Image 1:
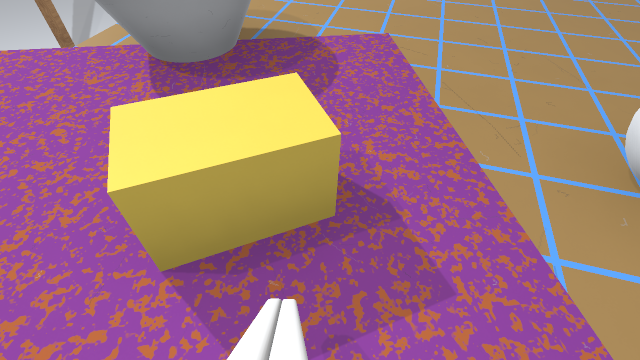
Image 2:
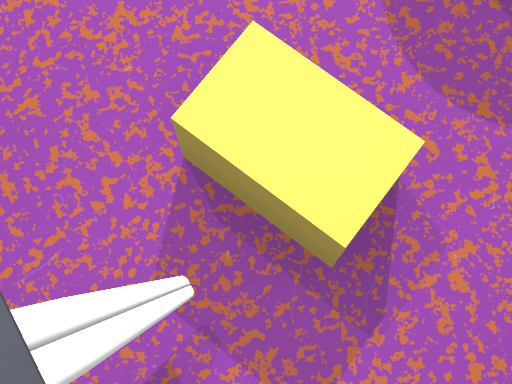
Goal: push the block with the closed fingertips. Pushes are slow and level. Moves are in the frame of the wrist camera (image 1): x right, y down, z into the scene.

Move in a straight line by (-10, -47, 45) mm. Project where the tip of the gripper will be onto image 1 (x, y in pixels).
(270, 157)

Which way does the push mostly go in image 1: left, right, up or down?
up

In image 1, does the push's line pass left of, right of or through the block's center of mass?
Right of it

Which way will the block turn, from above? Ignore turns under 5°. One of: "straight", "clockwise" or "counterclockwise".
counterclockwise

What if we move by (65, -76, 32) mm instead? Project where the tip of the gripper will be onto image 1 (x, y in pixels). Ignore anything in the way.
(458, 81)

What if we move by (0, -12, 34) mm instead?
(291, 242)
